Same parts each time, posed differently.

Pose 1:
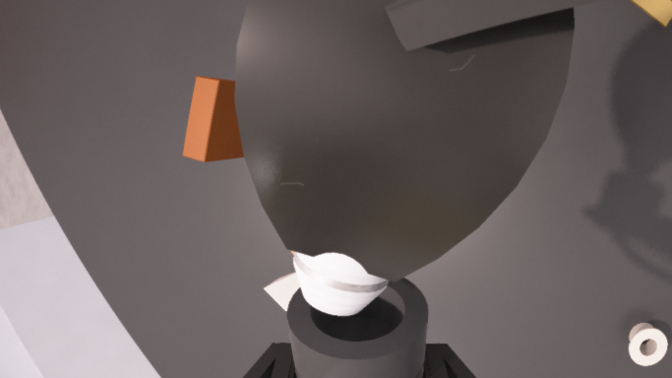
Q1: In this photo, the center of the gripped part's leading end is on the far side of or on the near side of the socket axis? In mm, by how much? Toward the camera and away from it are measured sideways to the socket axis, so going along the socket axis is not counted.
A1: 1.7 mm to the near side

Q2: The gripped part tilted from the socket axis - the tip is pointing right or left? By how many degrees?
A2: 17° left

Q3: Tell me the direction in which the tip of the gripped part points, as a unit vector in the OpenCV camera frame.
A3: [-0.29, 0.88, 0.38]

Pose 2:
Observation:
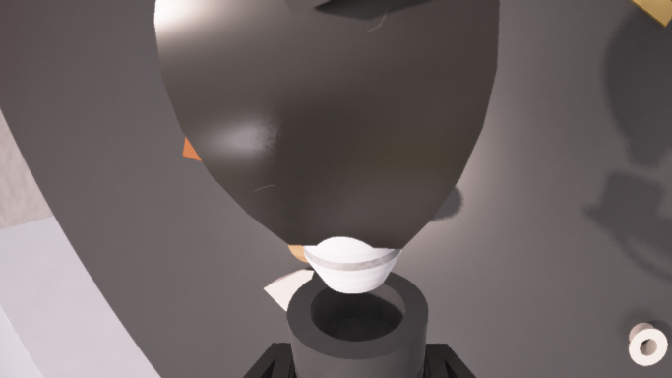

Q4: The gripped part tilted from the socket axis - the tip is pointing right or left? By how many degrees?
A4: 2° right

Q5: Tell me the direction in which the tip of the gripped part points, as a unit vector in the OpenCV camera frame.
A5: [0.01, 0.85, 0.52]

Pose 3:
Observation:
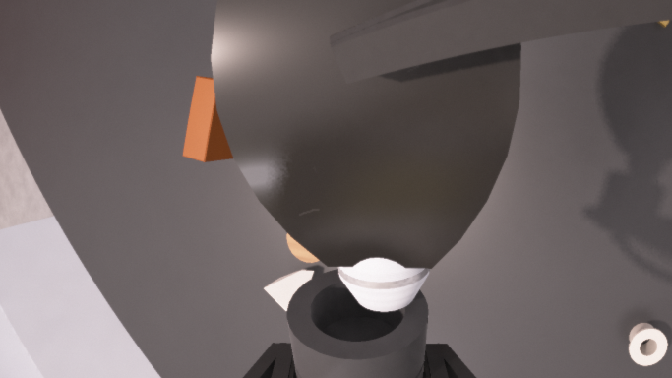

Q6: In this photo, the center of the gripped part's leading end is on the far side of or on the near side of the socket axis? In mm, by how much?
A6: 2.9 mm to the far side

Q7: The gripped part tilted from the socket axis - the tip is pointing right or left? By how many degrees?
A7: 3° right

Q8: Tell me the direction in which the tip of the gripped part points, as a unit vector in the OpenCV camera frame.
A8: [0.03, 0.89, 0.46]

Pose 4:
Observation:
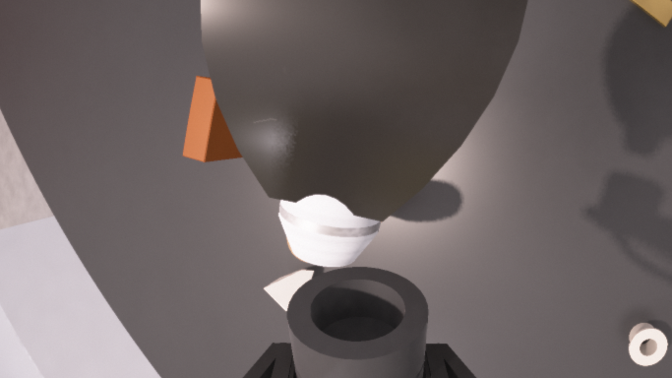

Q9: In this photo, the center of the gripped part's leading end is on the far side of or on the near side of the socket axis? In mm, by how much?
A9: 0.1 mm to the near side

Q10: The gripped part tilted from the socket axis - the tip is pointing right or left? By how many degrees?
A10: 12° left

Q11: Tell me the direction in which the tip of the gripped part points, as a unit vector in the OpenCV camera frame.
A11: [-0.21, 0.90, 0.38]

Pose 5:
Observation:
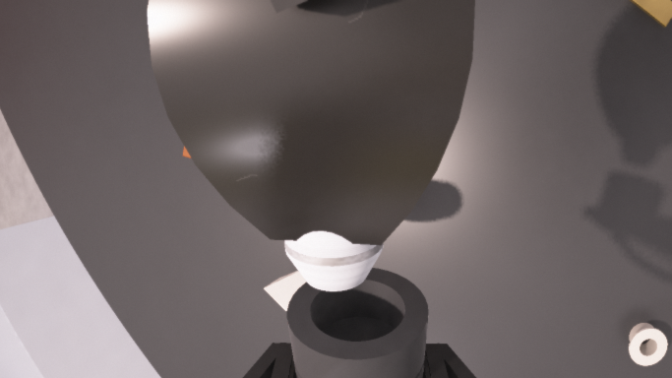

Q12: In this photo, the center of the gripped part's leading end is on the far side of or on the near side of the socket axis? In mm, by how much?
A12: 0.4 mm to the far side

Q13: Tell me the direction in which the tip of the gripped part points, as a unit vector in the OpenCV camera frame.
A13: [-0.01, 0.88, 0.47]

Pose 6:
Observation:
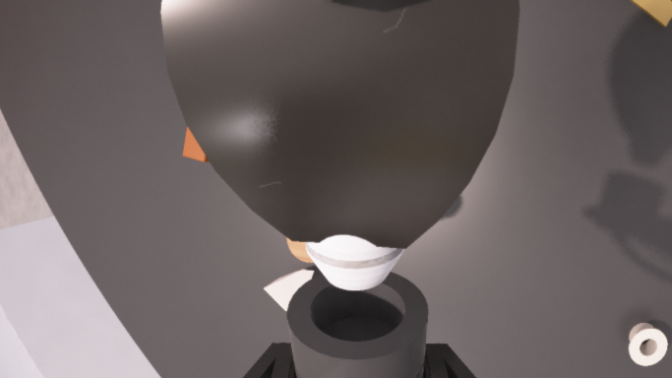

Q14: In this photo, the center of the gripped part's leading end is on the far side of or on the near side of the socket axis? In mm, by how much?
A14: 0.0 mm

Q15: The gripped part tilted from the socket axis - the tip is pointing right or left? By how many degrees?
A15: 0°

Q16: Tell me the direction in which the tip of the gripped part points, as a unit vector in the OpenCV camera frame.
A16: [-0.02, 0.83, 0.55]
